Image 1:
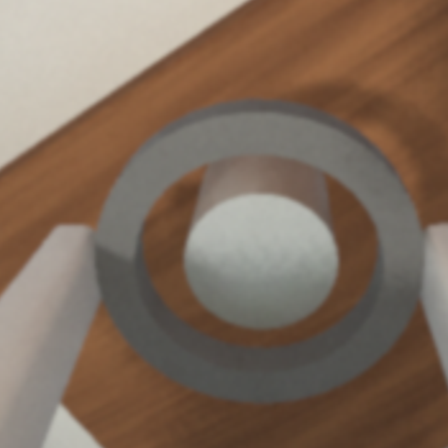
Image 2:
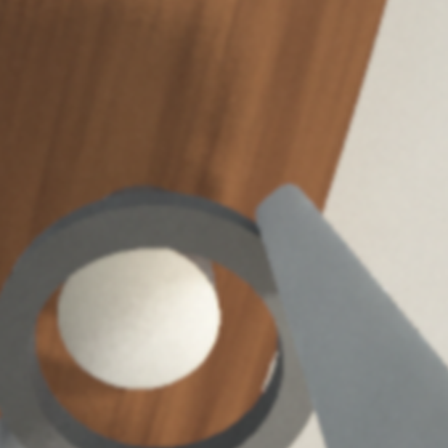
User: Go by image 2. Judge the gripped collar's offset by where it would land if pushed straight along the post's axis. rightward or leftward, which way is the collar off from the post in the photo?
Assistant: rightward
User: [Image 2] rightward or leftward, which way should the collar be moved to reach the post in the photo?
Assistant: leftward
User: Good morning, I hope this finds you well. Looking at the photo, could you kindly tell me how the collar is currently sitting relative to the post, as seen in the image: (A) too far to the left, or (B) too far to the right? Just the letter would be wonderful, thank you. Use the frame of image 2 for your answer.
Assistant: B
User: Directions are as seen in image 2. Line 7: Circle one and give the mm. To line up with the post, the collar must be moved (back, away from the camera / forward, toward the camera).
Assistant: Forward, toward the camera, 2.4 mm
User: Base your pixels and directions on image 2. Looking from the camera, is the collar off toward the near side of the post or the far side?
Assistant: Far side
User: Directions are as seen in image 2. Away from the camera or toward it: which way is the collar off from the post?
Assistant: away
